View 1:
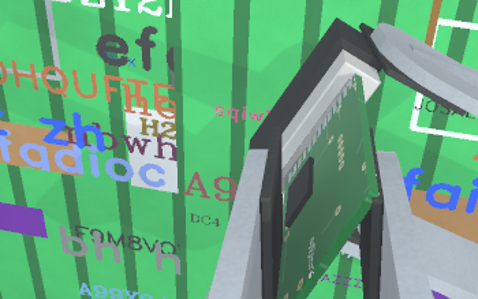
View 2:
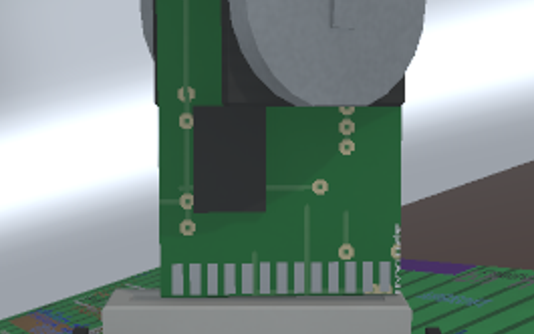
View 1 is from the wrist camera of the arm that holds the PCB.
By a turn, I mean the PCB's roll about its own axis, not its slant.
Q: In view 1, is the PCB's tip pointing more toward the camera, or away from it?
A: away

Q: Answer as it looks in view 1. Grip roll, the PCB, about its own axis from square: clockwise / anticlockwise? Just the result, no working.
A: clockwise

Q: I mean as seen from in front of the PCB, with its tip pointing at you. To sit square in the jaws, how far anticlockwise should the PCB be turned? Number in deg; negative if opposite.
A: -30
